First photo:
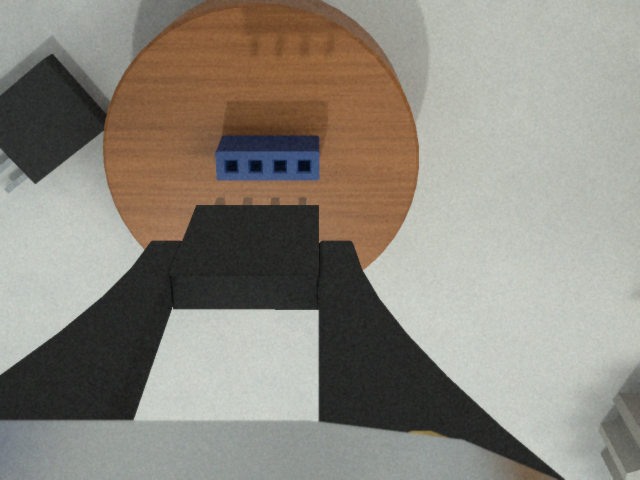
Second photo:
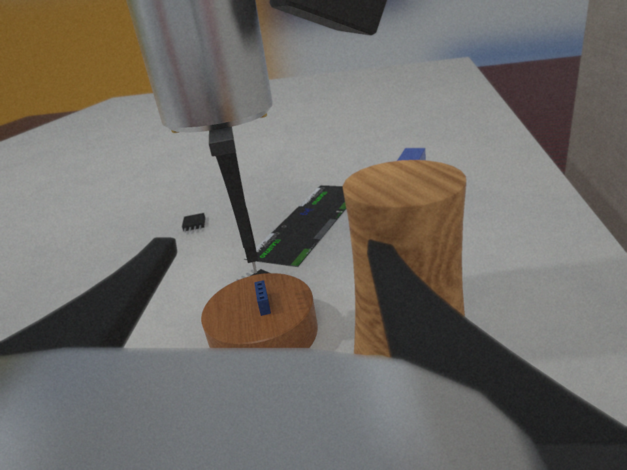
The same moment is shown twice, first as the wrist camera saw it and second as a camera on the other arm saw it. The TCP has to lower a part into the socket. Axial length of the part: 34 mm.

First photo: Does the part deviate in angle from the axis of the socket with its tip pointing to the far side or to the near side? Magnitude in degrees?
0 degrees

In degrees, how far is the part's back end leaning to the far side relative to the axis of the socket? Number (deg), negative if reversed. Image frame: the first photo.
0
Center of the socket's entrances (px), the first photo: x=267, y=166
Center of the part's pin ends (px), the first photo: x=262, y=201
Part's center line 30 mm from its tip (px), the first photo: x=247, y=279
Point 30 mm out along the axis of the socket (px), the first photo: x=256, y=226
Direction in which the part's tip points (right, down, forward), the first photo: [0.00, -0.43, 0.90]
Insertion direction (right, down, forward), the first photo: [0.00, -0.43, 0.90]
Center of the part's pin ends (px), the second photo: x=254, y=265
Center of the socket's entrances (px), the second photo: x=260, y=290
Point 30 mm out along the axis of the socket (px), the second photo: x=251, y=249
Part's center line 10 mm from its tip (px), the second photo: x=251, y=251
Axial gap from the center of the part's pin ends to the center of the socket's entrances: 18.3 mm
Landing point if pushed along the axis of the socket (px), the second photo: x=260, y=290
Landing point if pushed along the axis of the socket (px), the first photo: x=268, y=167

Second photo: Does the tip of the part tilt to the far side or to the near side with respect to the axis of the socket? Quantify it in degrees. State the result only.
0 degrees
